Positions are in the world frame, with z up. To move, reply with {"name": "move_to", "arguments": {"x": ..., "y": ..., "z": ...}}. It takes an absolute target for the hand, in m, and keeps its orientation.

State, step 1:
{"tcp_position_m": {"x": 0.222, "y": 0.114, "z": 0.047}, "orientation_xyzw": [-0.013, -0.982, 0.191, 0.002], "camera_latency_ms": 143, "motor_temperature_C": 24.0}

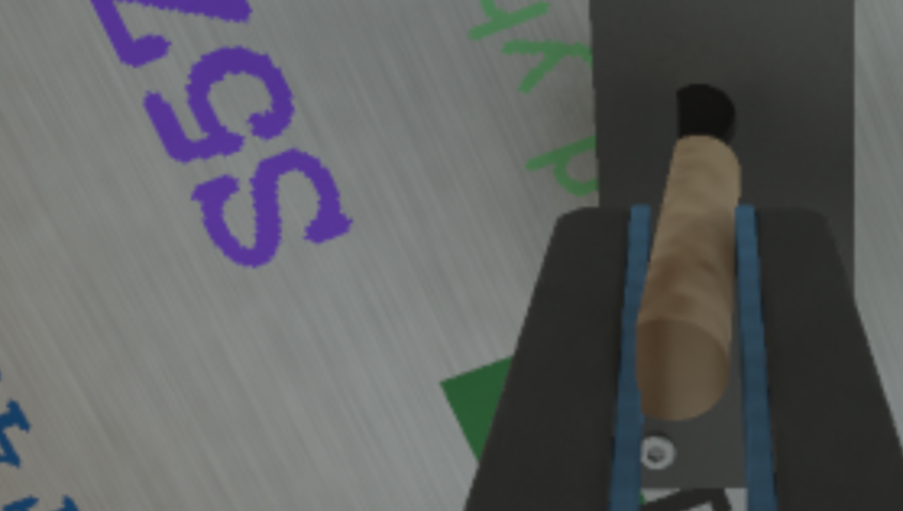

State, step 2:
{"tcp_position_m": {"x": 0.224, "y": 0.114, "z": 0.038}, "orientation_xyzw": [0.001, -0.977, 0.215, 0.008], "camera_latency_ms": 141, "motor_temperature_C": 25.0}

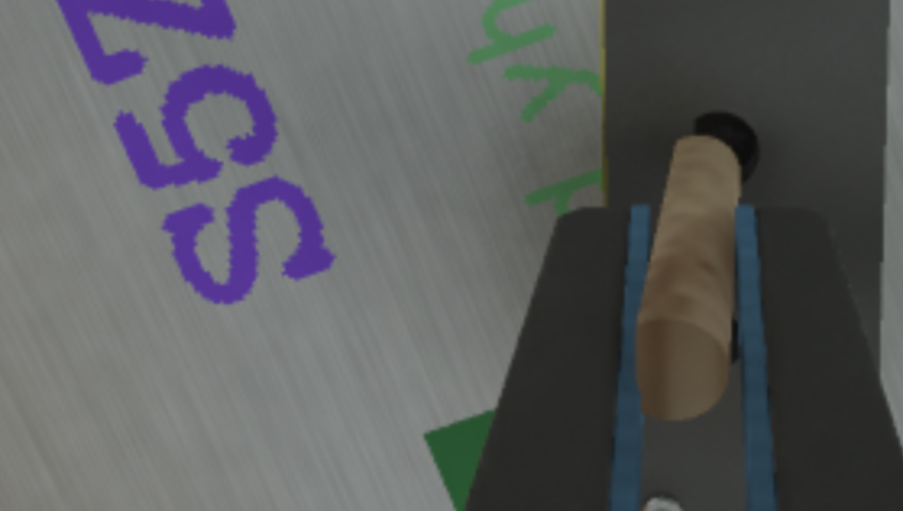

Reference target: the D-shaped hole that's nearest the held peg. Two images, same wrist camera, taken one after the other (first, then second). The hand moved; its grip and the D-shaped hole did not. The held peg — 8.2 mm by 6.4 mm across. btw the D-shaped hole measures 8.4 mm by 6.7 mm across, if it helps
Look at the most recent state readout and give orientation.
[0.001, -0.977, 0.215, 0.008]
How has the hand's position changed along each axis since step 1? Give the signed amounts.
{"x": 0.002, "y": 0.000, "z": -0.009}
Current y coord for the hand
0.114 m
